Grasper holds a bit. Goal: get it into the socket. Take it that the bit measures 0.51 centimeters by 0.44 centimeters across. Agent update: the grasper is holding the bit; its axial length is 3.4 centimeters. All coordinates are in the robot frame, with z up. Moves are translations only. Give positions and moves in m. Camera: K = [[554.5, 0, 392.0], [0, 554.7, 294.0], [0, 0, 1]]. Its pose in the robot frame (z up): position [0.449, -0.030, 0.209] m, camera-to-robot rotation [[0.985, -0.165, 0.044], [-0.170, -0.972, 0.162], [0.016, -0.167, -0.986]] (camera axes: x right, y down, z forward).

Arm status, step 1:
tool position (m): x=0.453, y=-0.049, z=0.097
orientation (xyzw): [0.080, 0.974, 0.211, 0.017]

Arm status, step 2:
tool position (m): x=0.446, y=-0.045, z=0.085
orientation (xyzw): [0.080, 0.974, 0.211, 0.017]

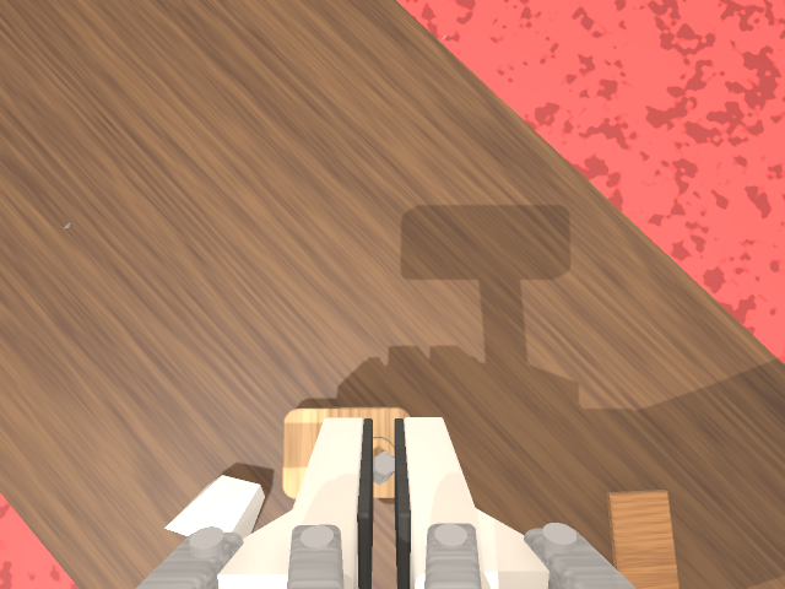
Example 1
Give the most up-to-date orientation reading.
[0.080, 0.974, 0.211, 0.017]
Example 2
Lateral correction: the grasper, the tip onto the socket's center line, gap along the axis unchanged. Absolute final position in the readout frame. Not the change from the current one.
x=0.445, y=-0.045, z=0.085
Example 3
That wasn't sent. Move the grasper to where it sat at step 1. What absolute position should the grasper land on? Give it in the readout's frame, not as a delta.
x=0.453, y=-0.049, z=0.097
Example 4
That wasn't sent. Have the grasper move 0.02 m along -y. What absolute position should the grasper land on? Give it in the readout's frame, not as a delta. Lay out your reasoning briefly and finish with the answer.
Now at x=0.446, y=-0.045, z=0.085
Move by x=0.000, y=-0.020, z=0.000
x: 0.446 + 0.000 = 0.446
y: -0.045 - 0.020 = -0.065
z: 0.085 + 0.000 = 0.085
Final answer: x=0.446, y=-0.065, z=0.085
